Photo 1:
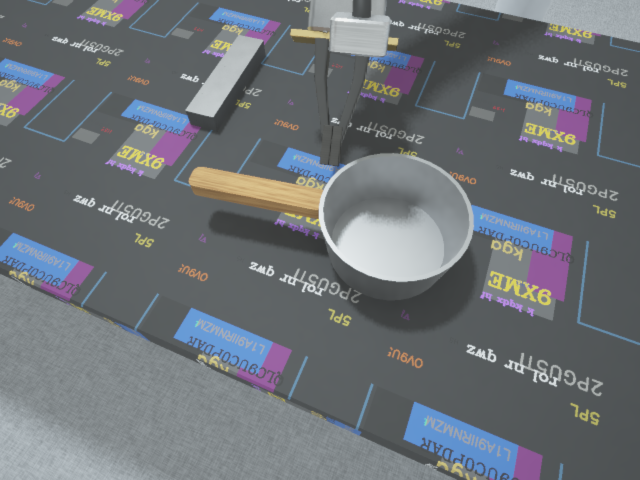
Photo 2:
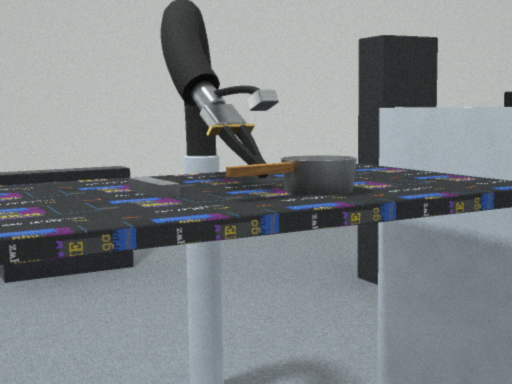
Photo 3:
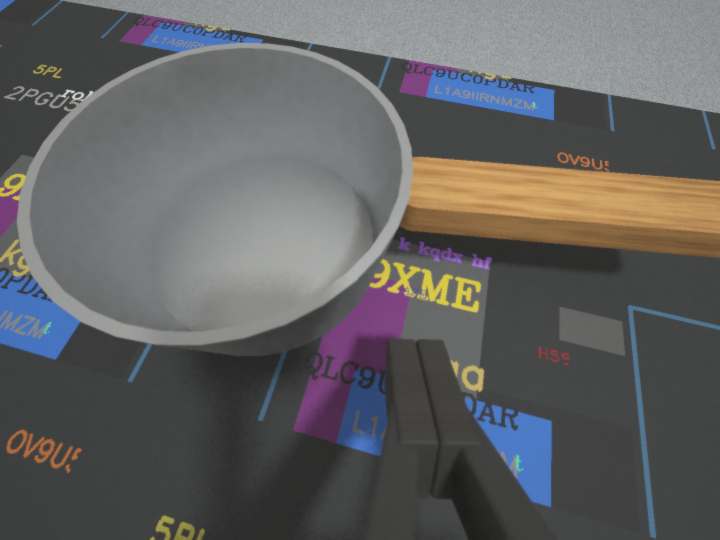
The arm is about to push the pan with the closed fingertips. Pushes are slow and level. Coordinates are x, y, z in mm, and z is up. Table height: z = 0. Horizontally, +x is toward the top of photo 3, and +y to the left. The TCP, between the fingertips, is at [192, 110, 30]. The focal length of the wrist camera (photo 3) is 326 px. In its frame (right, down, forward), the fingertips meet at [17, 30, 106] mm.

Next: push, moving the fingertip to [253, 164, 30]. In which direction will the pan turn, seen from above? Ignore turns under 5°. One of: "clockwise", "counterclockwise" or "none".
none
